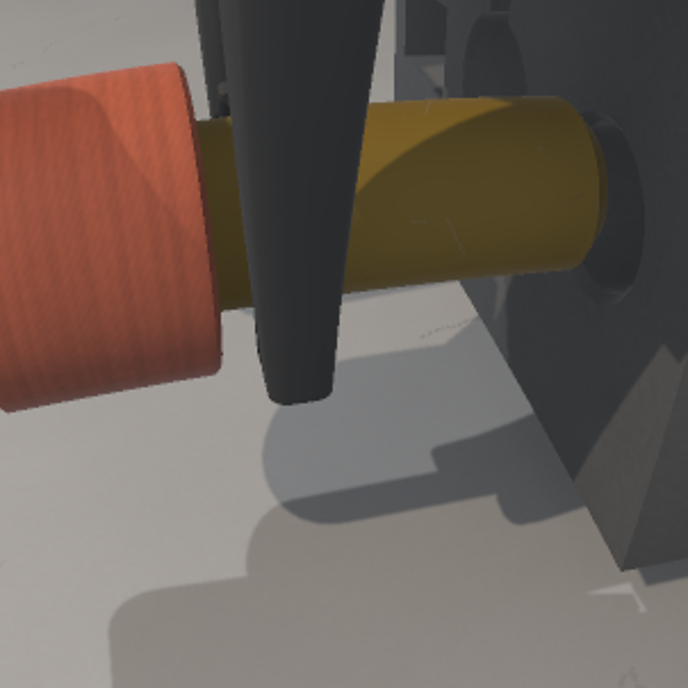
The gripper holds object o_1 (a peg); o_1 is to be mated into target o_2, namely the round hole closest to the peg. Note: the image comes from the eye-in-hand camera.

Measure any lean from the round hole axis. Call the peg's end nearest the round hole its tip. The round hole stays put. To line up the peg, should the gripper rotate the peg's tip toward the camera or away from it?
Rotate the tip 2° toward the camera.

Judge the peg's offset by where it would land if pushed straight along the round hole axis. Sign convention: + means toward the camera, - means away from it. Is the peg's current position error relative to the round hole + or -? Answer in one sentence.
The error is +.

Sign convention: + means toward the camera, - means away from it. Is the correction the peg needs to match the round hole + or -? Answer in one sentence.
The correction is -.

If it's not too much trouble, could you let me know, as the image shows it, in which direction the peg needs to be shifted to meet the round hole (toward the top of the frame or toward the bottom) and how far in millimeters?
Toward the bottom of the frame, 2.5 mm
